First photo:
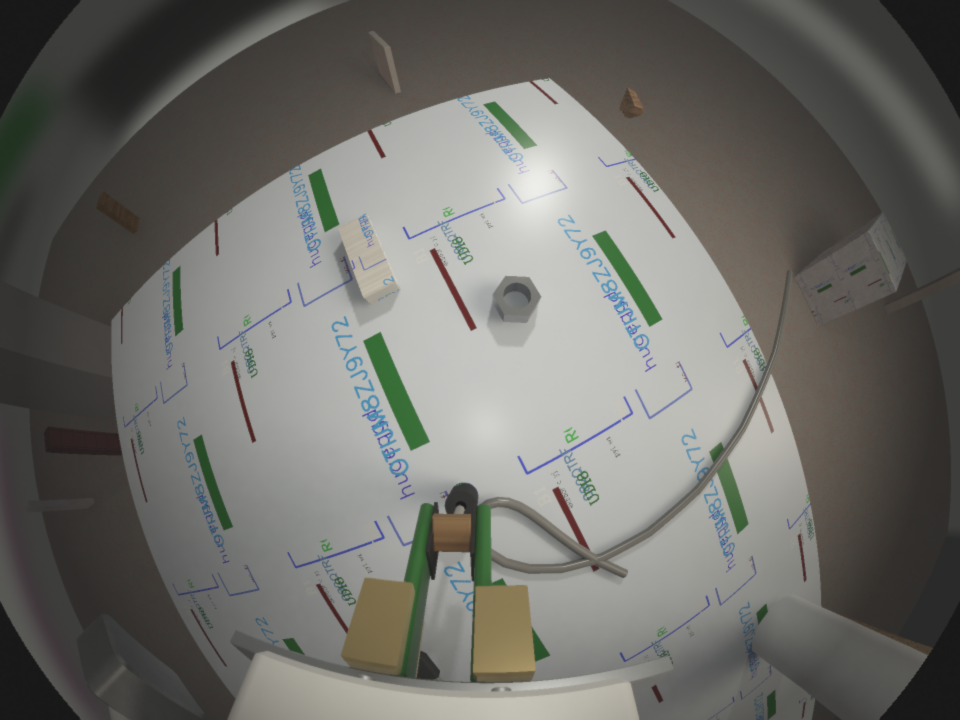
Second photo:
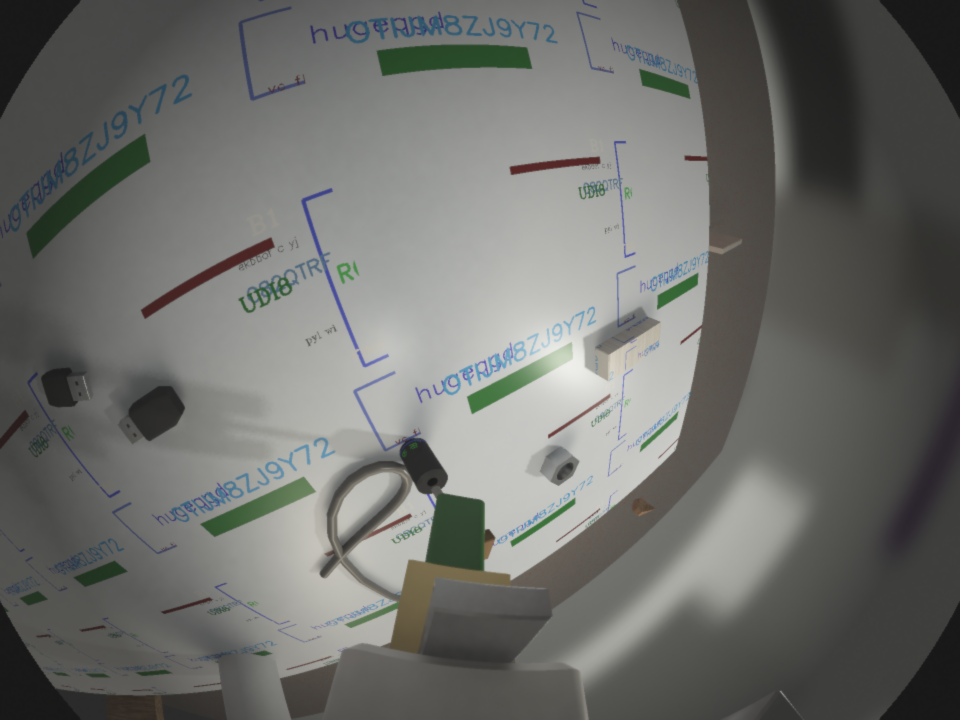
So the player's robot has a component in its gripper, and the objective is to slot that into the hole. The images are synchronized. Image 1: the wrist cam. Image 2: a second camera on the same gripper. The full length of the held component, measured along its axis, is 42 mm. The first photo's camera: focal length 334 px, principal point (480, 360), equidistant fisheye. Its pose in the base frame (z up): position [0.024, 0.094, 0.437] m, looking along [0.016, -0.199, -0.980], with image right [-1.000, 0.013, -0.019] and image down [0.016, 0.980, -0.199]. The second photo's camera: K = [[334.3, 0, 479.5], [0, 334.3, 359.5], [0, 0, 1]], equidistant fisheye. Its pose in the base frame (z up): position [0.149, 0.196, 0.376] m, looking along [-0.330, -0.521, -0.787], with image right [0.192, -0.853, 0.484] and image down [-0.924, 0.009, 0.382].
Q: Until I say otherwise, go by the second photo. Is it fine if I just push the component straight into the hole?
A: Yes. It's lined up and straight, so push it straight in.
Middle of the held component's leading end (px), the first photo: (459, 509)
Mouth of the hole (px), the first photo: (460, 506)
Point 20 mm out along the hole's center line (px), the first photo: (457, 516)
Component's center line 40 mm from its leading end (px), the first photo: (451, 534)
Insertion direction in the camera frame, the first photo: [0.02, 0.20, 0.98]
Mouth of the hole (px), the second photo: (432, 482)
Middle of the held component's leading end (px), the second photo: (435, 489)
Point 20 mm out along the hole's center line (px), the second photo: (449, 510)
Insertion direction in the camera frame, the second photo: [-0.48, -0.38, 0.79]
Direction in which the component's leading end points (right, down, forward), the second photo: [-0.48, -0.38, 0.79]
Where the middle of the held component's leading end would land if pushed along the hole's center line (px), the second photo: (431, 482)
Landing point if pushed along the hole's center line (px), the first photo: (460, 507)
